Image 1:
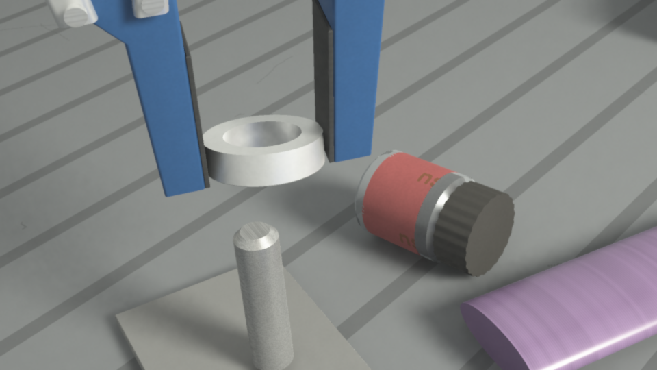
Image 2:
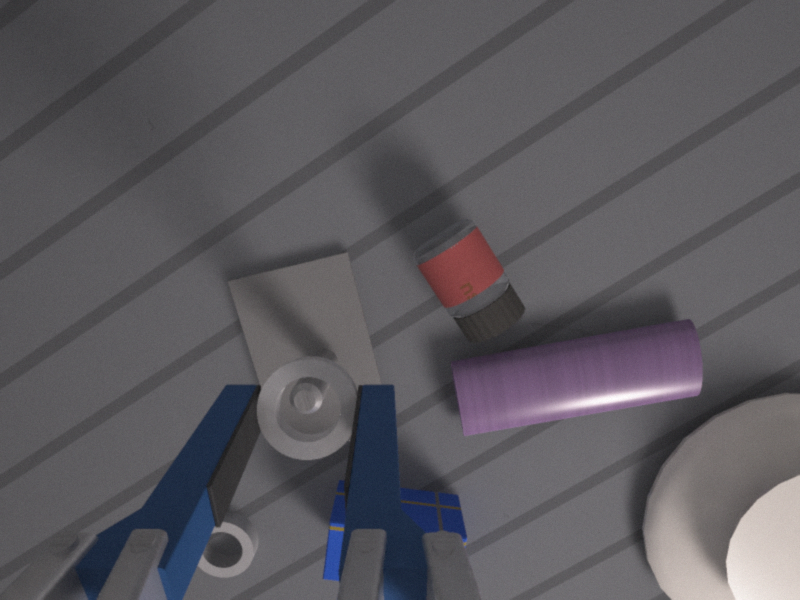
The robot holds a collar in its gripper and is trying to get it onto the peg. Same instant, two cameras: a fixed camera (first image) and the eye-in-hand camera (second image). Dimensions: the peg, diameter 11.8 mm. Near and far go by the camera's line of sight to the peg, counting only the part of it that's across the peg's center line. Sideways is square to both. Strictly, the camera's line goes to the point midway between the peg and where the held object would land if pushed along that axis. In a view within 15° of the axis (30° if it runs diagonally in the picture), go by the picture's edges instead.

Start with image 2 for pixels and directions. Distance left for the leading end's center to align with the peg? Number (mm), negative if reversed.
2
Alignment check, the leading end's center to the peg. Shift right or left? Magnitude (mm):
2 mm left
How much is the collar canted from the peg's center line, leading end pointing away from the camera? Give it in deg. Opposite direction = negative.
11.1
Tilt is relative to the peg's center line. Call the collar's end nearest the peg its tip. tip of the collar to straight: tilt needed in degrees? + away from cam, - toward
-11.1°
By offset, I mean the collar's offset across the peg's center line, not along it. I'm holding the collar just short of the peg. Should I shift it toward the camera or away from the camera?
I should shift it away from the camera.
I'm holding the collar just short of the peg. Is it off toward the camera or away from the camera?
It's off toward the camera.
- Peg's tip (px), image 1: (254, 230)
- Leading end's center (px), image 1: (265, 164)
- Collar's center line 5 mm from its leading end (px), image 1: (263, 145)
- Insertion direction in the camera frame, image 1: [0.07, 0.83, 0.55]
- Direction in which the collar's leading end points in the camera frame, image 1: [0.06, 0.92, 0.38]
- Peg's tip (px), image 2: (304, 400)
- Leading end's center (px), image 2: (311, 403)
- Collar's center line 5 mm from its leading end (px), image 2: (309, 407)
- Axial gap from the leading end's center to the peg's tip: 15 mm
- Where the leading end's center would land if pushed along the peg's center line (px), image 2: (319, 385)
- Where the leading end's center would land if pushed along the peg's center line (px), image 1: (271, 214)
